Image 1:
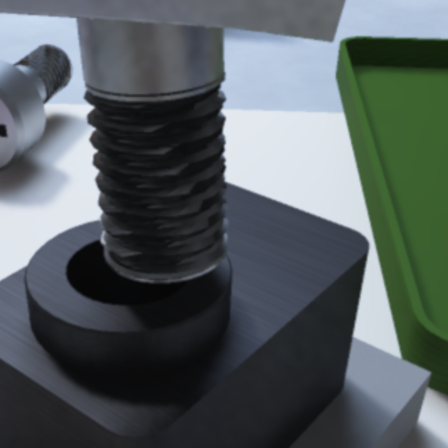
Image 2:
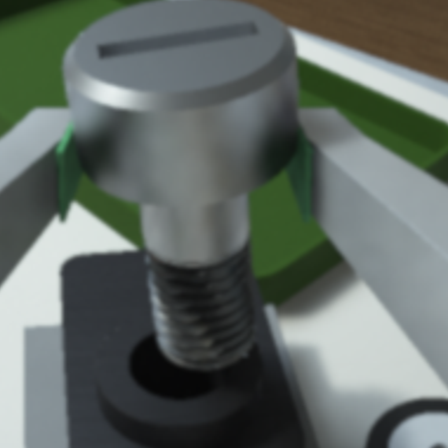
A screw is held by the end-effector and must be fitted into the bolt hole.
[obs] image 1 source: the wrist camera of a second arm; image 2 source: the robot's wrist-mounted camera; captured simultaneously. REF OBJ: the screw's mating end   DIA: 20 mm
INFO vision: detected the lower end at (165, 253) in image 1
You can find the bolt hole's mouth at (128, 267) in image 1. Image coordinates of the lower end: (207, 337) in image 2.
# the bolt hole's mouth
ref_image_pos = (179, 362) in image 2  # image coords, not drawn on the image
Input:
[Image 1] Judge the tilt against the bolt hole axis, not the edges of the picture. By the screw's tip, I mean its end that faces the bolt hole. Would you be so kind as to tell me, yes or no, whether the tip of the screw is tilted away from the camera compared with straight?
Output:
No

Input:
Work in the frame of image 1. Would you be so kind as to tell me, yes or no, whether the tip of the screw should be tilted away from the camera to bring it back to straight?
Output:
Yes

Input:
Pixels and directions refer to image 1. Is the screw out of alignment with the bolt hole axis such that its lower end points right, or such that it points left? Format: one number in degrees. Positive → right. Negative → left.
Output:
3

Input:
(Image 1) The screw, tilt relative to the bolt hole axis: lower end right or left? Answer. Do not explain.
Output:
Right
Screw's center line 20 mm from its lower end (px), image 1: (157, 131)
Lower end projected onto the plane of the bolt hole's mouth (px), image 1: (166, 274)
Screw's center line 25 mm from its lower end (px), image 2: (197, 242)
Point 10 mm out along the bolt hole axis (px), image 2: (179, 328)
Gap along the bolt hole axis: 4 mm
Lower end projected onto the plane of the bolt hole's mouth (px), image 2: (206, 351)

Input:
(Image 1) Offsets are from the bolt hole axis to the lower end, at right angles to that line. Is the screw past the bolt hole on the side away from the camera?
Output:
No

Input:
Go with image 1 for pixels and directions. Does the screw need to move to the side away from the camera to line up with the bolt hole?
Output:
Yes

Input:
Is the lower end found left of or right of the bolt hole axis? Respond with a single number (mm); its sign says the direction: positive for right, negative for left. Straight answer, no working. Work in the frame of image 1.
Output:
6

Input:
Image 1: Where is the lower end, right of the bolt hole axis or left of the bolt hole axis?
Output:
Right
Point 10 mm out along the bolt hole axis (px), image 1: (126, 214)

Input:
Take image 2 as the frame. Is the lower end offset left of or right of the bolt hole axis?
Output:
Right
